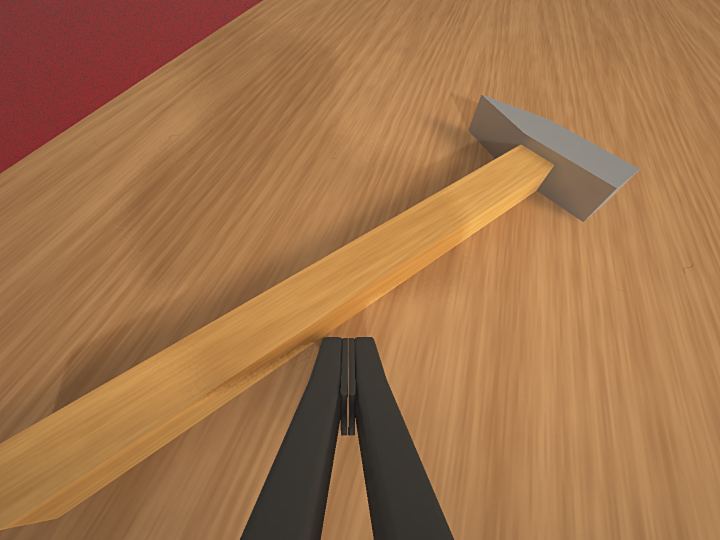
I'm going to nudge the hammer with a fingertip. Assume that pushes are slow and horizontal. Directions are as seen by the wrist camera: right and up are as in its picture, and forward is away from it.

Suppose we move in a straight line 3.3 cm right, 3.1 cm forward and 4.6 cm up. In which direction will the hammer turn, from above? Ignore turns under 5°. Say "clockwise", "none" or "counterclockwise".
clockwise

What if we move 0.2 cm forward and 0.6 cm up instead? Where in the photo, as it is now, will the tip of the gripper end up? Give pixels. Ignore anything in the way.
[348, 336]
